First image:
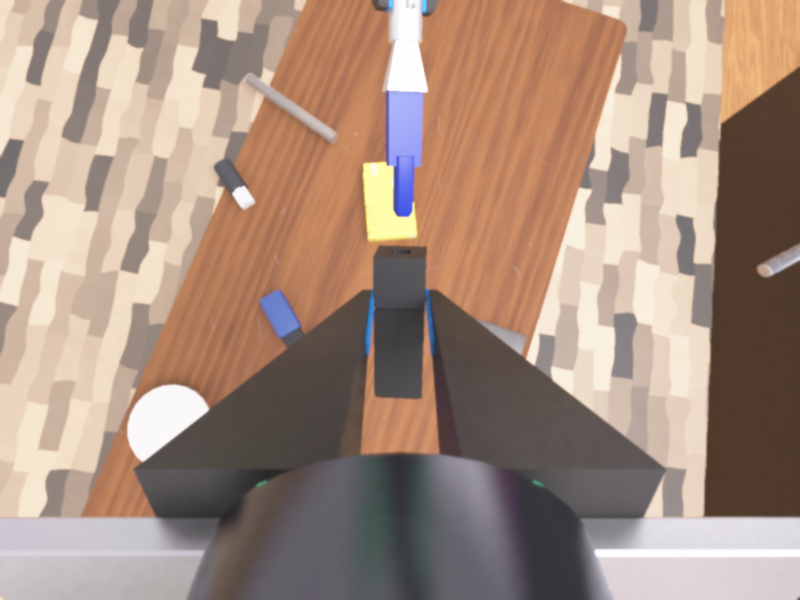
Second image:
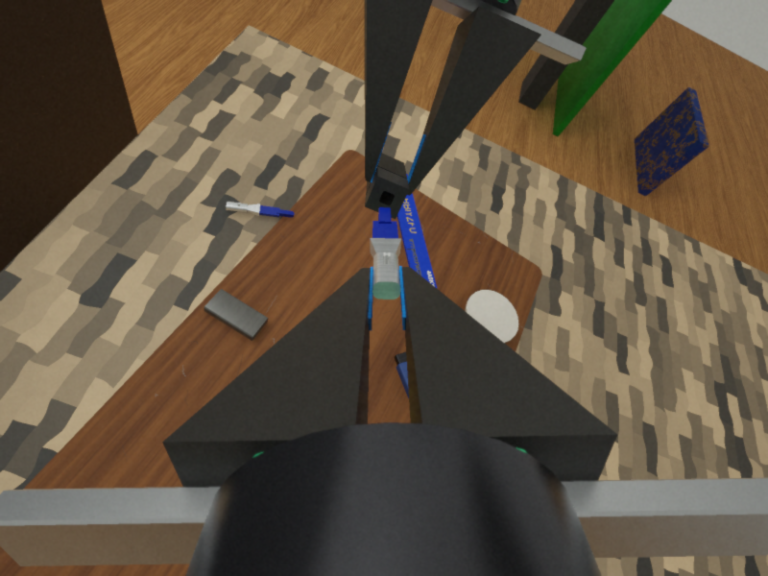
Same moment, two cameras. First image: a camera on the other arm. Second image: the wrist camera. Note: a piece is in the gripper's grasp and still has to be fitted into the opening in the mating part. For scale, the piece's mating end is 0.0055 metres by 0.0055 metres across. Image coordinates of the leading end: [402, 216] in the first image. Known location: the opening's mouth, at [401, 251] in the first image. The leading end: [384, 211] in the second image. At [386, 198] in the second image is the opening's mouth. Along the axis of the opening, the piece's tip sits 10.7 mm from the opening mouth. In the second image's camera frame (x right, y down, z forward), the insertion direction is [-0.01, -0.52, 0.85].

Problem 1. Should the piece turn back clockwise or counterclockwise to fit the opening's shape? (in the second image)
clockwise
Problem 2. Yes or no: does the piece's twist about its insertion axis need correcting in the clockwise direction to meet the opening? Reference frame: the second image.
Yes
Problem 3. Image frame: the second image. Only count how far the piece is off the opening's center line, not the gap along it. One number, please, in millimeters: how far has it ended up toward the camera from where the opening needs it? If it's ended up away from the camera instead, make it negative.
-3 mm
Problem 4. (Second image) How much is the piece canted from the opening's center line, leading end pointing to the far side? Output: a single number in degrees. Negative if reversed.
0
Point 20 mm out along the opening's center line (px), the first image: [402, 187]
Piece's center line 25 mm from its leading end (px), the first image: [403, 132]
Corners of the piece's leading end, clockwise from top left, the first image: [395, 215], [406, 215], [409, 217], [398, 217]
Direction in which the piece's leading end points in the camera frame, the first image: [-0.01, 0.94, 0.35]
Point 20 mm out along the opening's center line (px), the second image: [387, 213]
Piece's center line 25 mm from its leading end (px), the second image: [385, 234]
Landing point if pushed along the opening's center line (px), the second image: [384, 203]
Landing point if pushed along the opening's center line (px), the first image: [402, 249]
